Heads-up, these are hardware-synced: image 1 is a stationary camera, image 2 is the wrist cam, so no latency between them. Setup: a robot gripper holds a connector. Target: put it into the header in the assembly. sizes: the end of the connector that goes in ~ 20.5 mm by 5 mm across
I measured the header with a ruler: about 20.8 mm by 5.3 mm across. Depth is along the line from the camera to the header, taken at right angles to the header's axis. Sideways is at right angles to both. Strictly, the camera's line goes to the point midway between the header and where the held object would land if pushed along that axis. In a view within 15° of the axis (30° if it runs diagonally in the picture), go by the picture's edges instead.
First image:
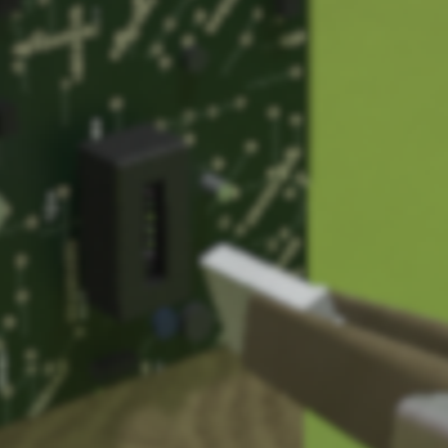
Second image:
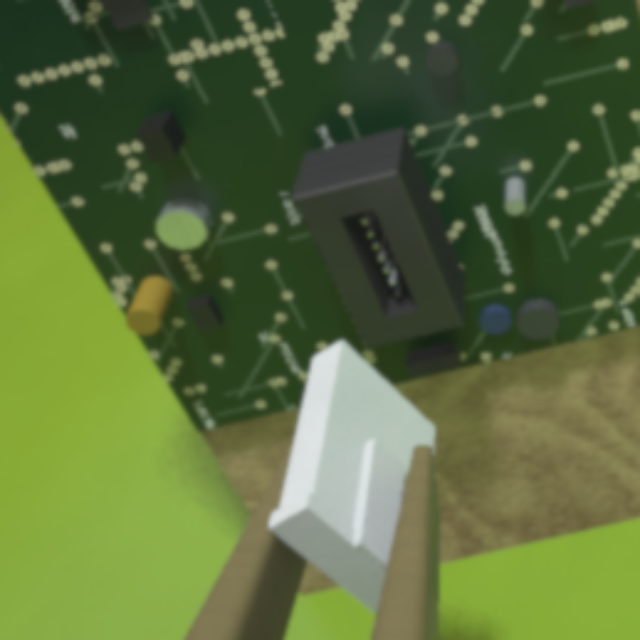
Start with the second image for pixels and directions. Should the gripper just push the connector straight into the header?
No. Roll the connector 19° clockwise, as seen from its tail end. Shift the connector 2.3 mm left and 4.9 mm toward the camera. Then push it straight in.

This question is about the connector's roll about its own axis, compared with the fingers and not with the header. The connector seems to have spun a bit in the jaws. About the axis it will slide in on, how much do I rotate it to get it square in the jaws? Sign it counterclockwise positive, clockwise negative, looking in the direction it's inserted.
-32°

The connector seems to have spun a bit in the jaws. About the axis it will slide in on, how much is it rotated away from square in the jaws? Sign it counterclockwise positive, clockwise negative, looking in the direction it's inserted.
32°
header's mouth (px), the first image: (155, 233)
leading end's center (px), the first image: (226, 297)
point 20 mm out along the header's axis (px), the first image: (224, 269)
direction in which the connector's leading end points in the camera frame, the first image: [-0.62, -0.28, 0.74]
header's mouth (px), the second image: (380, 265)
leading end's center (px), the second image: (375, 391)
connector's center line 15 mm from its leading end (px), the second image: (363, 479)
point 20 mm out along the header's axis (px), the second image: (363, 361)
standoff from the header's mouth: 20.5 mm
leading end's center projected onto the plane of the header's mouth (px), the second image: (391, 291)
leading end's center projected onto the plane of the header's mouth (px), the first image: (155, 260)
